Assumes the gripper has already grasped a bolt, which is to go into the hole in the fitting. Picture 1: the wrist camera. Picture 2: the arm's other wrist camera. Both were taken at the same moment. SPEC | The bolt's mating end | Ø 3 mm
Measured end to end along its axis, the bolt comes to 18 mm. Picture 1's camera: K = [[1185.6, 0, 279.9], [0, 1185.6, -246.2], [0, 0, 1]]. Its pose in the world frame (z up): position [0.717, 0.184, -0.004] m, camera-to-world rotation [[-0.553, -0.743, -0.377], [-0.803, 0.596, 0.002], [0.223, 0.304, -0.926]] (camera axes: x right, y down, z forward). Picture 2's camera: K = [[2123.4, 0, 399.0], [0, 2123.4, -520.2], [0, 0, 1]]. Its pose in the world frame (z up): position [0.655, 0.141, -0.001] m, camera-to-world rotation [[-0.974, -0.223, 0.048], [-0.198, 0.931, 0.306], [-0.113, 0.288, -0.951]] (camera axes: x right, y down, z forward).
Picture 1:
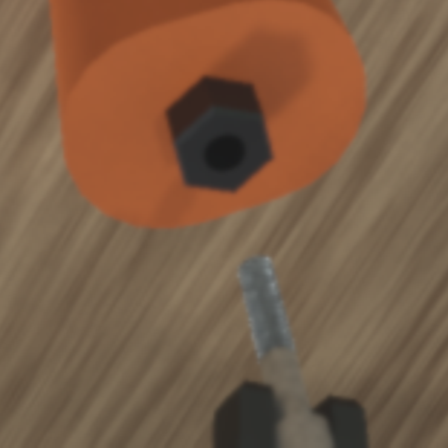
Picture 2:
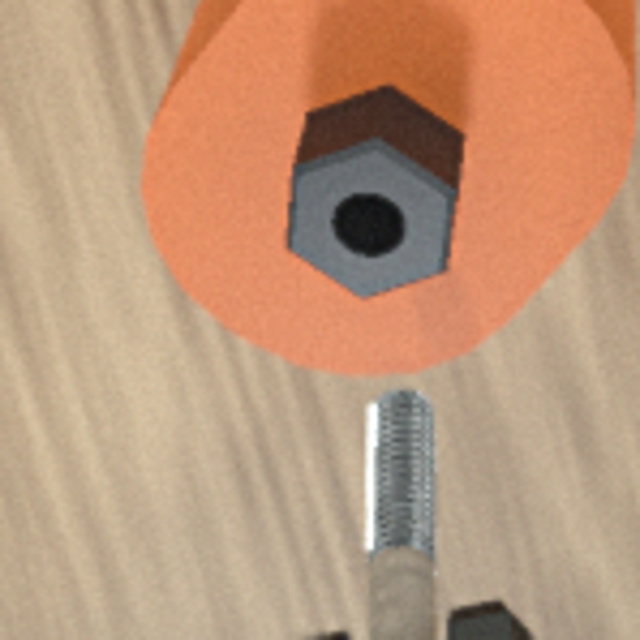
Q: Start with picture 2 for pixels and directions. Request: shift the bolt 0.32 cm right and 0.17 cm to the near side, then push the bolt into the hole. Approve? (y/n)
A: No. That move goes the wrong way. Swing the bolt's back end 7° left and 5° to the near side, pivoting on its tip. Shift the bolt 0.32 cm left and 0.17 cm to the near side. Then push it straight in.
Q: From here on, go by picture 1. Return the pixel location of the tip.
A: (255, 267)
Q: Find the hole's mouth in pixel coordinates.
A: (224, 153)
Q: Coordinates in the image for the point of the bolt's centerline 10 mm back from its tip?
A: (282, 376)
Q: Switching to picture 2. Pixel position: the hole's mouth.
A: (369, 224)
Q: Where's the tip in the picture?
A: (402, 409)
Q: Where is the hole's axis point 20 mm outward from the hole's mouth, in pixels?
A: (309, 520)
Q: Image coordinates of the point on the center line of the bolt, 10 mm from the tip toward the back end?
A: (402, 598)
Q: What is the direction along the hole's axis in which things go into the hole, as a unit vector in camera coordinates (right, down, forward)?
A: [0.11, -0.29, 0.95]
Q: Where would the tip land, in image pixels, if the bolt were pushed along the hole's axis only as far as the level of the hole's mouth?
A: (425, 265)
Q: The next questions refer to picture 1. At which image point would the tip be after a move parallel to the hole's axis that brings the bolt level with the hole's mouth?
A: (231, 185)
